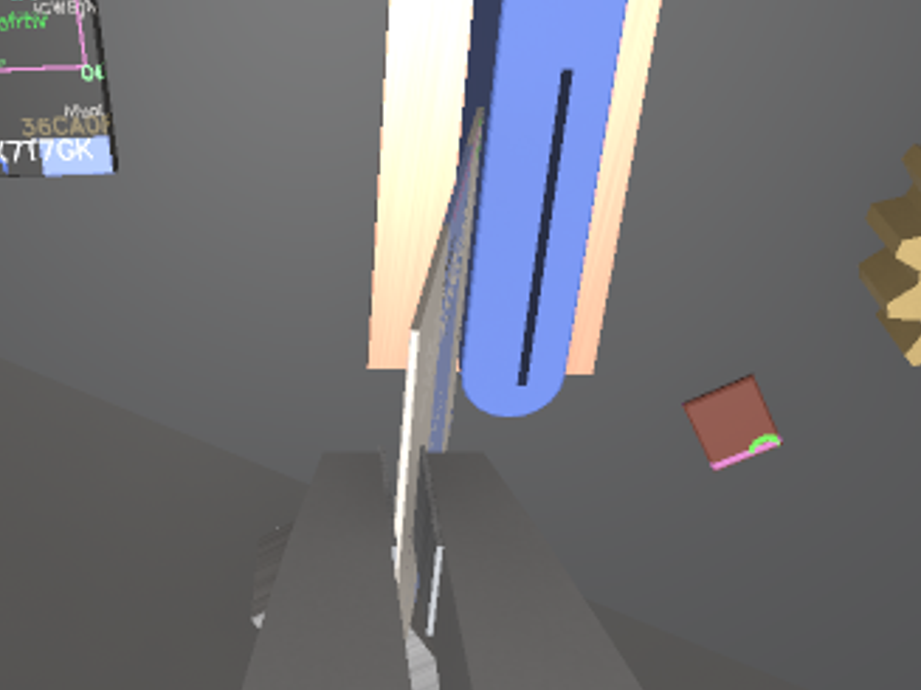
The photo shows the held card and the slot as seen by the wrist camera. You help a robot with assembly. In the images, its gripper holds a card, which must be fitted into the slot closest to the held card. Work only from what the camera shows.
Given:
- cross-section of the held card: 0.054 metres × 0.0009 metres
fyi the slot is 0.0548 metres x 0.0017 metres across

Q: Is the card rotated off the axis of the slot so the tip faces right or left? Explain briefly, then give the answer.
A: Tip at (463,275)
50 mm back along its center line: (431,413)
If it were straight, that would be at (491,447)
The difference has a component of 50.3 px left
At about 7.79 px/mm, that's 50.3 / 7.79 = 6.5 mm
Its rear end leans asin(6.5 / 50) = 7° that way, so its tip points right
Answer: right
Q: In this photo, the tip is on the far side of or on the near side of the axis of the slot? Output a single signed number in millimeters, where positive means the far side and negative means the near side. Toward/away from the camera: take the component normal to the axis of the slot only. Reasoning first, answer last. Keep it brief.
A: Tip at (463,275), slot at (542,240)
Gap along the axis ≈ 2.5 mm
Pushed straight in, it lands at (462,268)
Its miss has a component of 6.9 px to the far side
Scale that way ≈ 5.57 px/mm
Offset = 6.9 / 5.57 = 1.2 mm
Answer: 1.2
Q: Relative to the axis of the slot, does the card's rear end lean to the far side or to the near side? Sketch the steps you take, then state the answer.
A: Tip at (463,275)
50 mm back along its center line: (431,413)
If it were straight, that would be at (491,447)
The difference has a component of 42.8 px to the near side
At about 6.43 px/mm, that's 42.8 / 6.43 = 6.7 mm
Its rear end leans asin(6.7 / 50) = 8° that way, so its tip points to the far side
Answer: near side
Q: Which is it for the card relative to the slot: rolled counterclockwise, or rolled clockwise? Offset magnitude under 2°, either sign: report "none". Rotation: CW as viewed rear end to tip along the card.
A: none
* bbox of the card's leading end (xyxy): [446, 115, 483, 415]
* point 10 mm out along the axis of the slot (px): (550,268)
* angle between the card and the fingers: 14°
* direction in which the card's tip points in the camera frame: [0.22, -0.51, 0.83]
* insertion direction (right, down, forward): [0.06, -0.59, 0.80]
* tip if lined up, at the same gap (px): (544,247)
